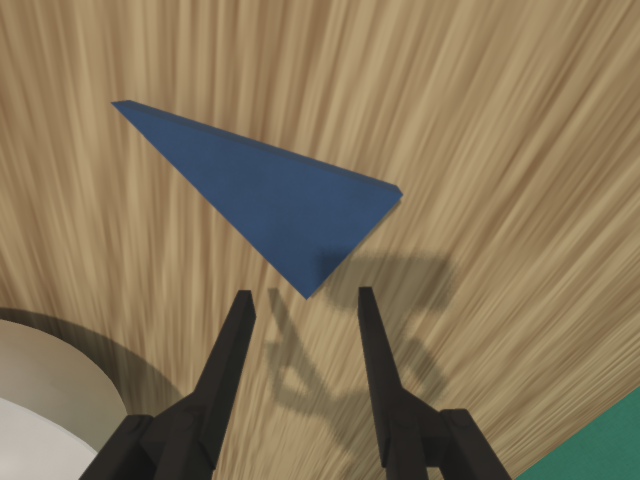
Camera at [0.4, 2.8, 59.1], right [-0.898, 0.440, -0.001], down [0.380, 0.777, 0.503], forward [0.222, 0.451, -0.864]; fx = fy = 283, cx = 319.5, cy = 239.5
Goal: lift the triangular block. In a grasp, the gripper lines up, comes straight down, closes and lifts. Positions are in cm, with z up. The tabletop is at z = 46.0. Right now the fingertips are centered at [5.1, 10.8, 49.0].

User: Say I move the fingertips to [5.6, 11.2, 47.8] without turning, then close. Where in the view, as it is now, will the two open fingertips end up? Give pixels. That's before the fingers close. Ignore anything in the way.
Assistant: [254, 295] and [348, 293]

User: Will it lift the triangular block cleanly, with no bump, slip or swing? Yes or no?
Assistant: No

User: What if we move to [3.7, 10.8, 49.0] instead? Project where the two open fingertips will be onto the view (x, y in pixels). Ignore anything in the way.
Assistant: [280, 293] and [387, 291]
